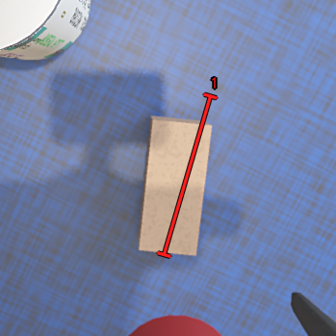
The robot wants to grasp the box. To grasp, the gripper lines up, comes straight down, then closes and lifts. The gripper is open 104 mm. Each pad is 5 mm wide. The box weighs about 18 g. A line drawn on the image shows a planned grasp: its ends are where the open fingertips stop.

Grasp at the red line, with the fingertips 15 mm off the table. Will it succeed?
Yes.
